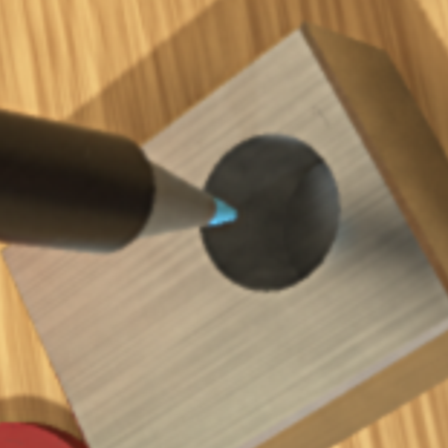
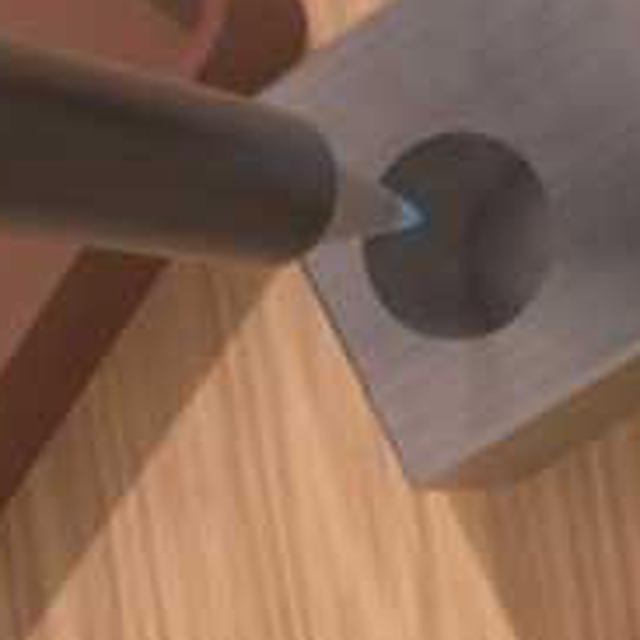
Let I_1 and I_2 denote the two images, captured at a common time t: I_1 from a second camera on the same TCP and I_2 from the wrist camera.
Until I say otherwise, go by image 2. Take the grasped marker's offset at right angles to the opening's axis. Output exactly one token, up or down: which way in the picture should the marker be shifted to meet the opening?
down
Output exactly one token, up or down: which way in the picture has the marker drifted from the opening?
up
